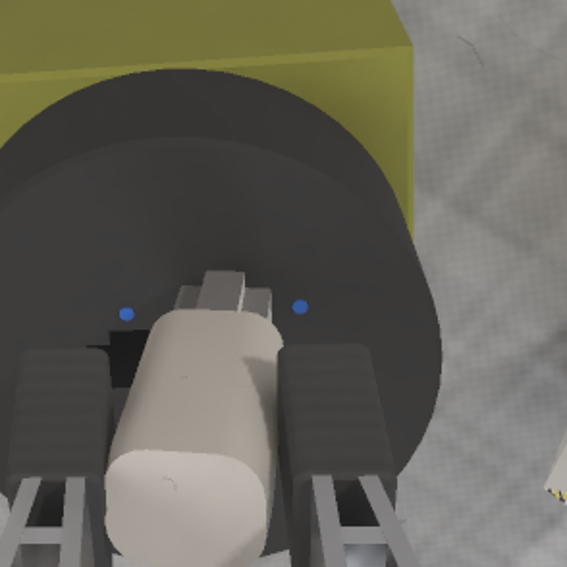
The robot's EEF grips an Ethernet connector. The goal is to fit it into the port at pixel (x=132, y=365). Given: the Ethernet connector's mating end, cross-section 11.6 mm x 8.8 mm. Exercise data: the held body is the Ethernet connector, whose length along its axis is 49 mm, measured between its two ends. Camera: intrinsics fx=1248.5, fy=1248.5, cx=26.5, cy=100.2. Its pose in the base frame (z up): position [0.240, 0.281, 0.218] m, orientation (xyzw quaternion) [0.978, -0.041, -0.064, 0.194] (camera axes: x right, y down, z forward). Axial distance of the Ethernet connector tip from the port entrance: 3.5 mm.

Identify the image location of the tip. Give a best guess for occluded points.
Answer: [226, 310]

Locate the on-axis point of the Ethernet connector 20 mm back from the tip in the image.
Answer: [212, 376]

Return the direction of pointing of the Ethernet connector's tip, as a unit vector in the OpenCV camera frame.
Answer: [0.23, -0.23, 0.95]

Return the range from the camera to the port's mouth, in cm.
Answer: 17.7 cm

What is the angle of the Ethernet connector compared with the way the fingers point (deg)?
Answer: 20

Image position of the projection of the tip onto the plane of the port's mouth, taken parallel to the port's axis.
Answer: [225, 296]

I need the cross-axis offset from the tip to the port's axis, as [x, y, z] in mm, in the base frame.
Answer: [-13.3, -10.7, 0.0]

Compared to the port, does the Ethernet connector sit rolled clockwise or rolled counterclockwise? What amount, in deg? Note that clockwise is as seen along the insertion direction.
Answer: 2° clockwise

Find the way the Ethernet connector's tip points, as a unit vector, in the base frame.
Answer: [0.11, -0.17, -0.98]

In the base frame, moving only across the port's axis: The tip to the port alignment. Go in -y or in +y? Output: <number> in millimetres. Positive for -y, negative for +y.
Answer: +10.7

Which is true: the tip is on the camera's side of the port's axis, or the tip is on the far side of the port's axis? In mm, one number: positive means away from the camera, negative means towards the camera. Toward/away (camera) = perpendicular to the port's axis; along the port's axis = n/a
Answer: -11.5

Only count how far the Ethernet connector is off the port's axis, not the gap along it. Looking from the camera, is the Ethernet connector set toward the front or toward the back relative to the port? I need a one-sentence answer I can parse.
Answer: It is set toward the front.

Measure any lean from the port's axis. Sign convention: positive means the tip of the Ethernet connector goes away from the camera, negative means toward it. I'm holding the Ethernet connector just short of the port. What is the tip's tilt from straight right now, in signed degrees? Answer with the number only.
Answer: 9

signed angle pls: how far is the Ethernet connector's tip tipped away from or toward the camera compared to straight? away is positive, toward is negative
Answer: +9°

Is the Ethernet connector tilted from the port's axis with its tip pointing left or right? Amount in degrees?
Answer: 7° right

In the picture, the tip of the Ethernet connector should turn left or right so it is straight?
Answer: left

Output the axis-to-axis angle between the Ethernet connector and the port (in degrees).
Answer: 11
